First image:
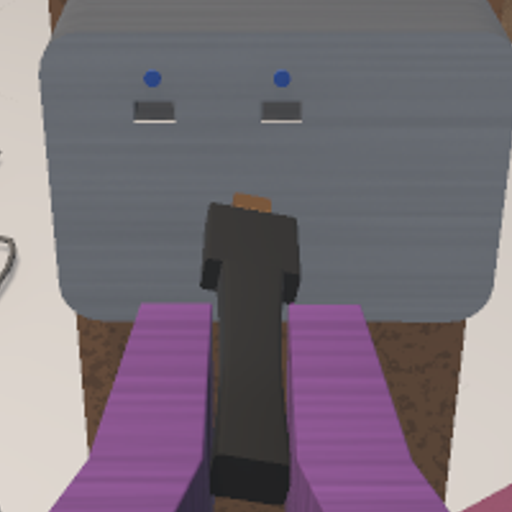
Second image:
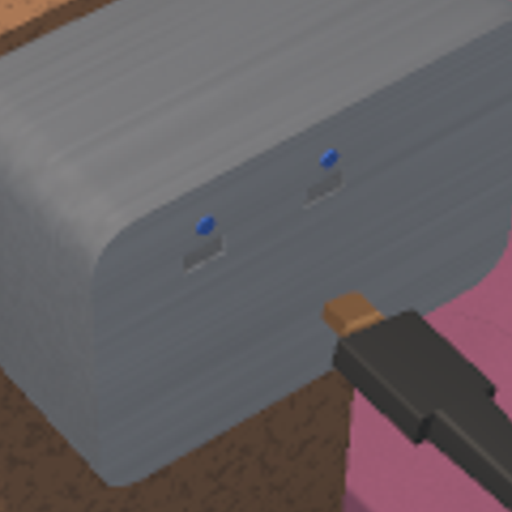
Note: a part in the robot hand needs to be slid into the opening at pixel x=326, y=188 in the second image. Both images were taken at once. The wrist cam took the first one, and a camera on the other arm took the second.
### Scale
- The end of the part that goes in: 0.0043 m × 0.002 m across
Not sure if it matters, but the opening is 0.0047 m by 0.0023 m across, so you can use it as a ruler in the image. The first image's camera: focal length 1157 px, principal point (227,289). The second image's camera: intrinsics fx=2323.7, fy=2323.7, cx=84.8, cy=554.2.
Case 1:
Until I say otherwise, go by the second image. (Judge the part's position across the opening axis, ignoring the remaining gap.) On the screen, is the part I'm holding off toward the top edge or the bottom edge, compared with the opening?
bottom

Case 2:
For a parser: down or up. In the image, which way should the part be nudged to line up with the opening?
up

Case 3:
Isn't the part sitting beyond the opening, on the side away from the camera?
Yes

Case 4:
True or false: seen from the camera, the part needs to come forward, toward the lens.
True

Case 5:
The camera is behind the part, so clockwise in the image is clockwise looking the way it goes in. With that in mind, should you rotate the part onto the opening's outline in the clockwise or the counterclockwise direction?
Rotate it in the counterclockwise direction.

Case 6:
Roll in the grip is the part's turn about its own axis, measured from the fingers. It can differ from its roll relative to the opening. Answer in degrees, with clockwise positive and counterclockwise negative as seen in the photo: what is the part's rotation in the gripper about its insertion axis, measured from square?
+11.4°
